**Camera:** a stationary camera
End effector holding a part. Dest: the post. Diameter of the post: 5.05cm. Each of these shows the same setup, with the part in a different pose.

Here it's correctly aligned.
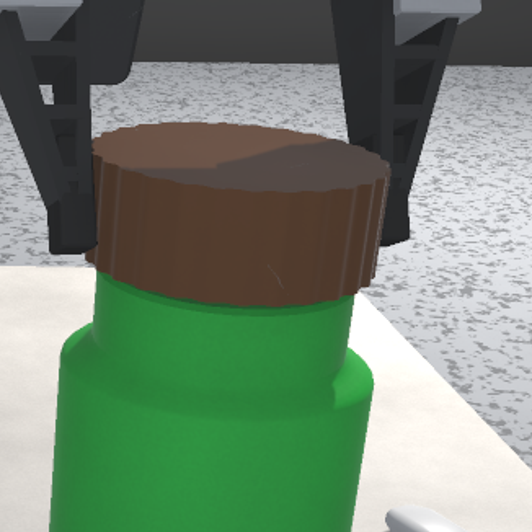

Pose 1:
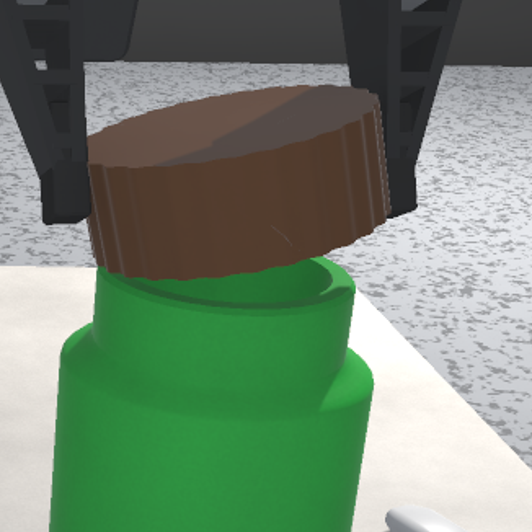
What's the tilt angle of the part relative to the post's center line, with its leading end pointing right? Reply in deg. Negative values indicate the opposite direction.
14
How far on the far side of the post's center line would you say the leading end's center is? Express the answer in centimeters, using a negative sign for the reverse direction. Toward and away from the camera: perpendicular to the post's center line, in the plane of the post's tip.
-0.25
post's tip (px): (226,268)
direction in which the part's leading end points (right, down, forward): [0.20, 0.90, 0.38]

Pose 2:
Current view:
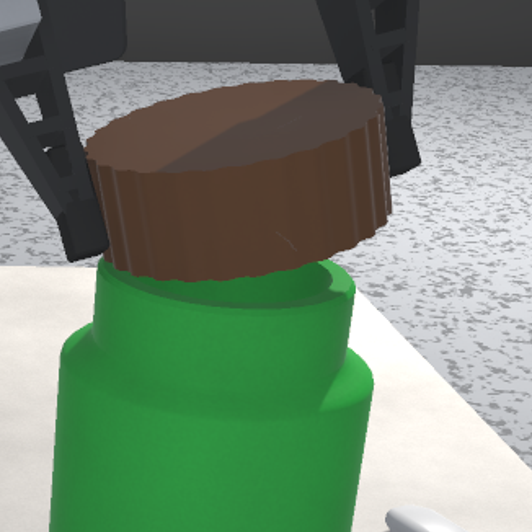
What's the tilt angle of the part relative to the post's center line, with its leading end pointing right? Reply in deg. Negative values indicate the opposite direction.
13
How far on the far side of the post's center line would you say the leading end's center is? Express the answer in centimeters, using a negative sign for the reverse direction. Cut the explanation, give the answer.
0.43
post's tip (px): (226,268)
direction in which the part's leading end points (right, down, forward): [0.19, 0.88, 0.44]
